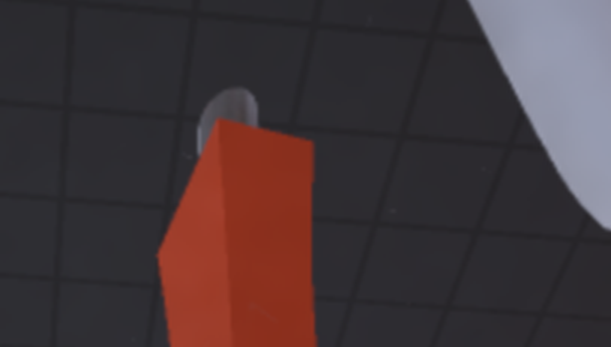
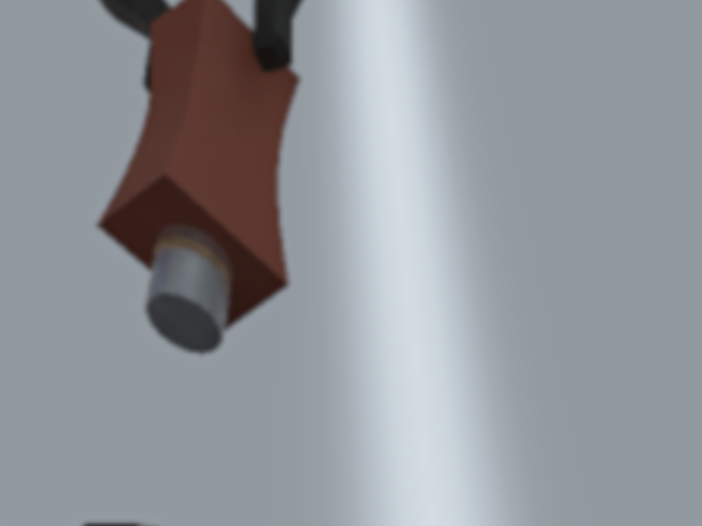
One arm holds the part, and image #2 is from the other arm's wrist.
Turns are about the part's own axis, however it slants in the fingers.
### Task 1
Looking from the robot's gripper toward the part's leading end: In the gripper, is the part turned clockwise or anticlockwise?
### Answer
Clockwise

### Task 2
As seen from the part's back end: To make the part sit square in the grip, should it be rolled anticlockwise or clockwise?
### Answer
Anticlockwise

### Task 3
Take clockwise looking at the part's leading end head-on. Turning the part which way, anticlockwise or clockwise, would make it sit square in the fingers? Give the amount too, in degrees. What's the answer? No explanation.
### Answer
Clockwise, 18°

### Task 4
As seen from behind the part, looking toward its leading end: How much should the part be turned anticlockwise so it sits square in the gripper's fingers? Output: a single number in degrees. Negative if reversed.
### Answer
18
